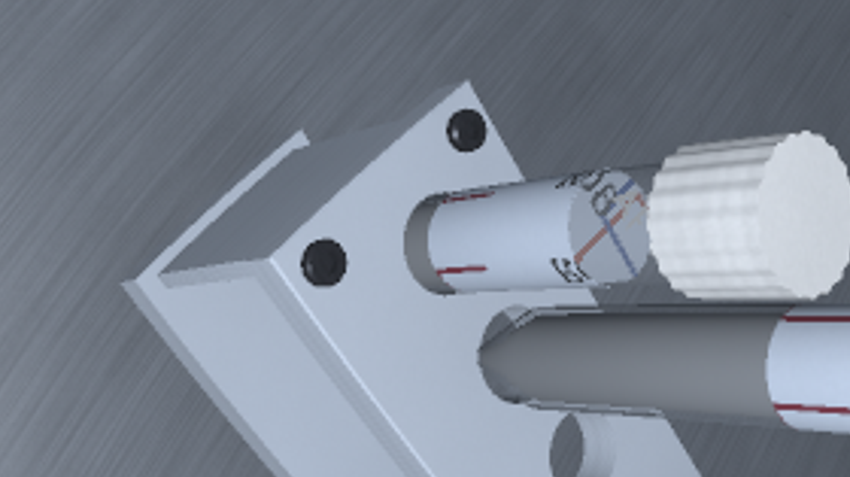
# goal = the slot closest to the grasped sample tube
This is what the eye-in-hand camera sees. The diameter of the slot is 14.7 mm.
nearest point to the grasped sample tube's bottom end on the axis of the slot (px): (522, 354)
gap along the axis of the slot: 1.2 mm
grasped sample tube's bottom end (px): (485, 356)
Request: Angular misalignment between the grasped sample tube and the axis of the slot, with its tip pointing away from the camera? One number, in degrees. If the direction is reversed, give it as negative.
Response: -0.8
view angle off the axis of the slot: 39.7°
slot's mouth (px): (517, 354)
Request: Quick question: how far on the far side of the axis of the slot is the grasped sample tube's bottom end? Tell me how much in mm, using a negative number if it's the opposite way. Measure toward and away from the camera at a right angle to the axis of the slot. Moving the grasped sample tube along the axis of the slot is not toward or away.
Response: -7.1
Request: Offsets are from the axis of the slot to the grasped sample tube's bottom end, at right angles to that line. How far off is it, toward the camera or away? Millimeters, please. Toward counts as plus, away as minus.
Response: +7.1 mm
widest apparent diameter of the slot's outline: 98 px
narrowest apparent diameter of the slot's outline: 74 px
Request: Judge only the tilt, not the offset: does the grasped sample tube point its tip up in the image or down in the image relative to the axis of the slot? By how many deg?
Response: 0.0°
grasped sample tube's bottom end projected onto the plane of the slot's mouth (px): (480, 356)
